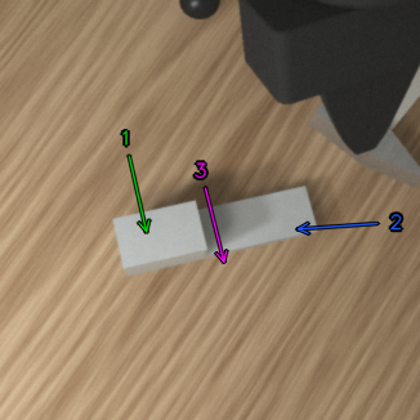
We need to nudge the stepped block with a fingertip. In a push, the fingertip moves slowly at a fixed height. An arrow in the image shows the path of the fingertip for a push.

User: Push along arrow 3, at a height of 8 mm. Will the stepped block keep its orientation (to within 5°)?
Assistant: No.

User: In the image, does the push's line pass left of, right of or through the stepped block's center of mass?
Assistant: Right of it

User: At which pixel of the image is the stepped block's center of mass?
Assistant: [188, 234]

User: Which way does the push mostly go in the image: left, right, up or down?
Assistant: down

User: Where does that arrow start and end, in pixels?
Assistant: From [205, 187] to [223, 261]
